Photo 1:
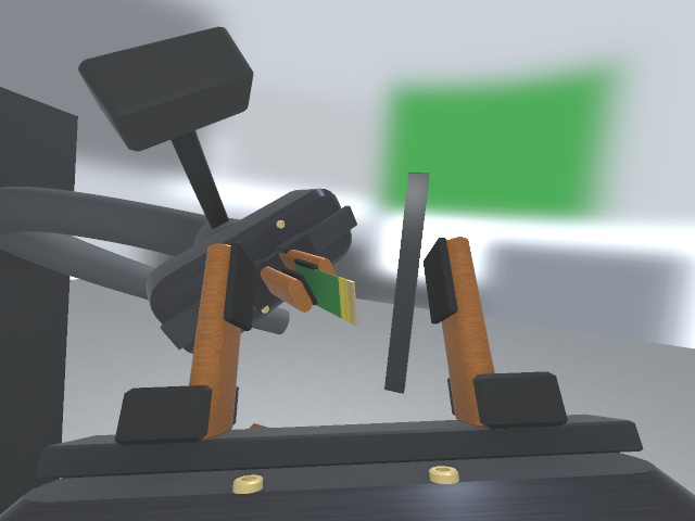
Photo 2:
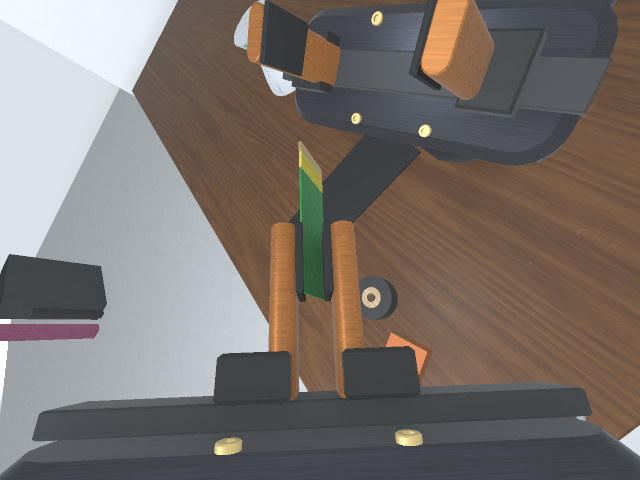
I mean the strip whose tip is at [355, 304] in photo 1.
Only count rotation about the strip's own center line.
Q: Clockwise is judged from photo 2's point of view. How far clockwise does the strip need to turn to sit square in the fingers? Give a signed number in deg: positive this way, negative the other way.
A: 23
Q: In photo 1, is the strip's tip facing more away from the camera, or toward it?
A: toward
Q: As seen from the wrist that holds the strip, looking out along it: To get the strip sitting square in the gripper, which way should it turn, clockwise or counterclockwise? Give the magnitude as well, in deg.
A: clockwise, 23°
